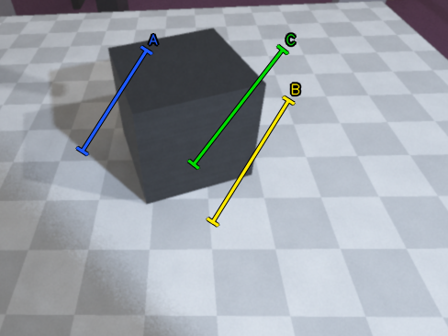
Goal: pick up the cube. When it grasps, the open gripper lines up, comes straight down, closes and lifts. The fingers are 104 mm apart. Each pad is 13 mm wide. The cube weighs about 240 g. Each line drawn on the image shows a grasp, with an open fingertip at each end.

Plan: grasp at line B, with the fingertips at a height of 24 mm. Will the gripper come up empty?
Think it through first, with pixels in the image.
Open fingertips: (212, 222) and (288, 100)
Way in: clear.
The fingers overlap it by 41 mm from their tips.
They meet a corner or a slope.
That's too steep for friction to hold.
Answer: Yes
